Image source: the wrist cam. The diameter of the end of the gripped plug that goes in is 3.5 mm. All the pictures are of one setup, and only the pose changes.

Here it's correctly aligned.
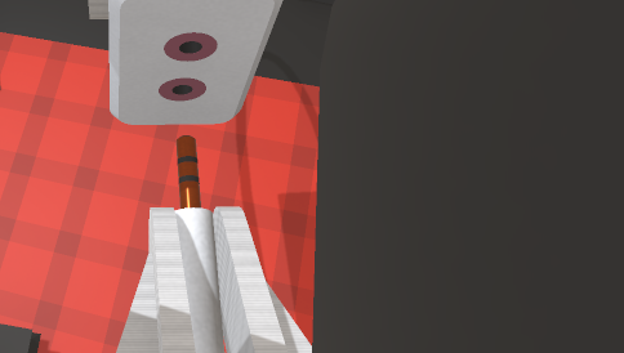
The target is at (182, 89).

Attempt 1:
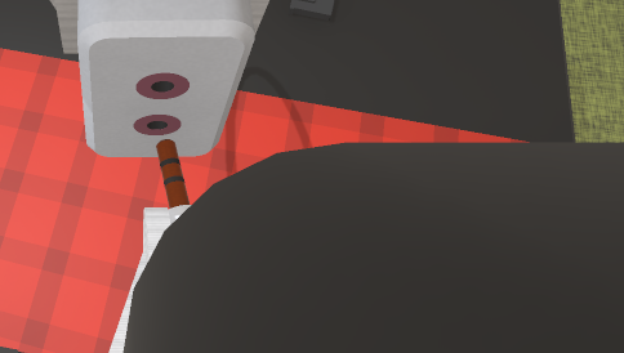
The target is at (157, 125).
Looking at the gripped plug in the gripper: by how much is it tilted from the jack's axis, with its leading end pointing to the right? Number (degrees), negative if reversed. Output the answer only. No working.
-8
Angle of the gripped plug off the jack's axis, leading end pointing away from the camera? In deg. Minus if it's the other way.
6
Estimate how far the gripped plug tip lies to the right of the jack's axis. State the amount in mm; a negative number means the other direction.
1
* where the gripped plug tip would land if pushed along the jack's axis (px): (164, 124)

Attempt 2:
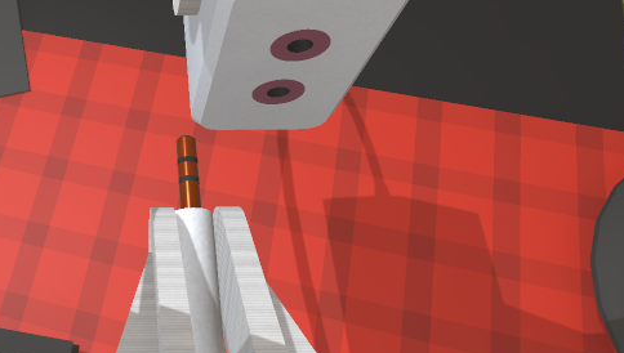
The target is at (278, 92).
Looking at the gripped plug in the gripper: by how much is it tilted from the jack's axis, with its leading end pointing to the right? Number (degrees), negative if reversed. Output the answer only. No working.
0
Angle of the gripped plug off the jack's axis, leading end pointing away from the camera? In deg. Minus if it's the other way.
0
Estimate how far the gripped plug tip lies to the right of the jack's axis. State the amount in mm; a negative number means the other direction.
-16
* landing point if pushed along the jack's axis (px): (184, 114)

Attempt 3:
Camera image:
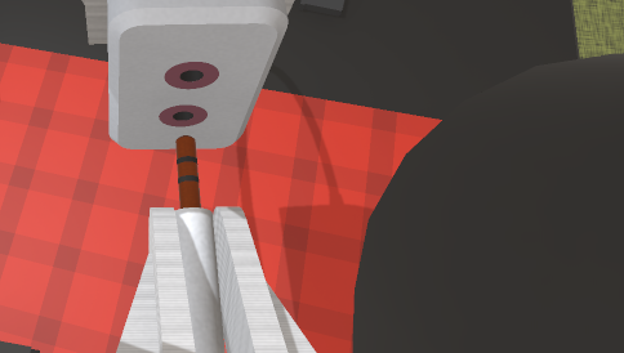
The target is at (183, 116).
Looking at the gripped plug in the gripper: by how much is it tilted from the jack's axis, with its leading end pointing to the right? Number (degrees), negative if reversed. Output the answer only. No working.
0
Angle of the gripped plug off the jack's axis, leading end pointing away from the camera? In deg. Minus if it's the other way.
0
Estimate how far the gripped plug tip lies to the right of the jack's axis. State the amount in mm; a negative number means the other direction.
0
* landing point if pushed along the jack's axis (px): (183, 115)

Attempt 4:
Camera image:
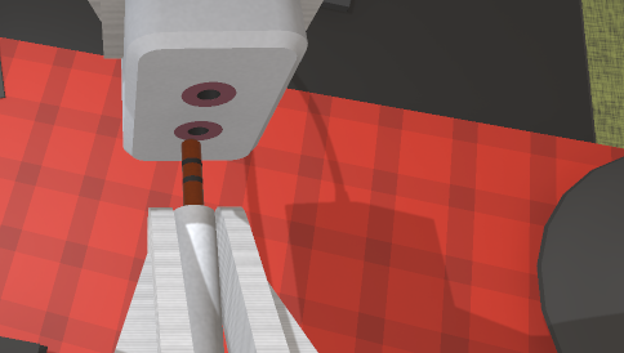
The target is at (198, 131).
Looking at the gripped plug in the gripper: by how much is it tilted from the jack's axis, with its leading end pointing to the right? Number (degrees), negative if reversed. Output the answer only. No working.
1
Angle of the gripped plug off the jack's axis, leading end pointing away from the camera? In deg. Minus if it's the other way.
8
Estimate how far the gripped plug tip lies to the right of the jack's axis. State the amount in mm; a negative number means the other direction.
-1
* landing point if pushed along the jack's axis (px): (190, 131)

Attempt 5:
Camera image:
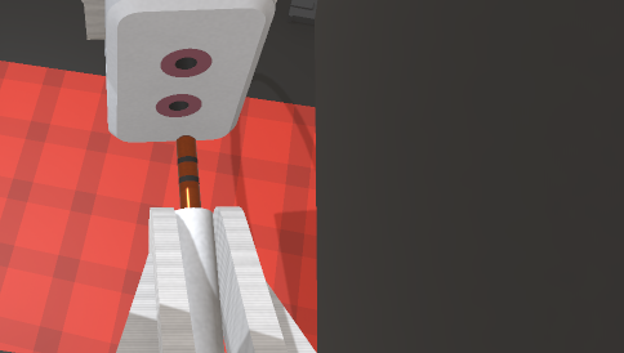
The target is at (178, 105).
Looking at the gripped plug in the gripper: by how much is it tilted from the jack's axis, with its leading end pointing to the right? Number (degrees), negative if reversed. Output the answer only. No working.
2
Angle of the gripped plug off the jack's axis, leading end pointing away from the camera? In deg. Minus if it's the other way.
-2
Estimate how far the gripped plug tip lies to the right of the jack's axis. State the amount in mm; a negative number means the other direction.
1
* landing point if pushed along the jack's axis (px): (181, 95)

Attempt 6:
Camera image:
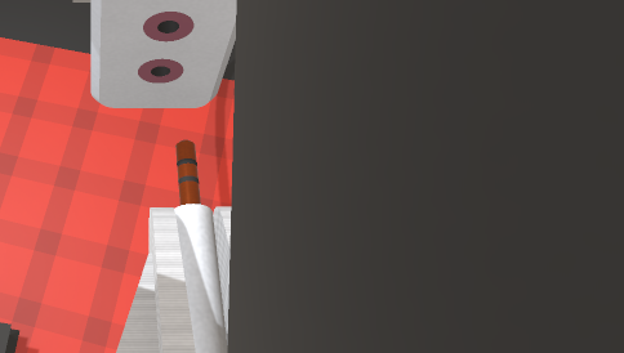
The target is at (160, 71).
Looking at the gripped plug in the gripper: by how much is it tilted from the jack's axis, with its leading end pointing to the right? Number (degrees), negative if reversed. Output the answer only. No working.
-1
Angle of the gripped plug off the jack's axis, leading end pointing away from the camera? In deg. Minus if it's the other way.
7
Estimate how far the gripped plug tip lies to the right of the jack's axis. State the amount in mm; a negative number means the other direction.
4
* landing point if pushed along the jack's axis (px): (179, 71)
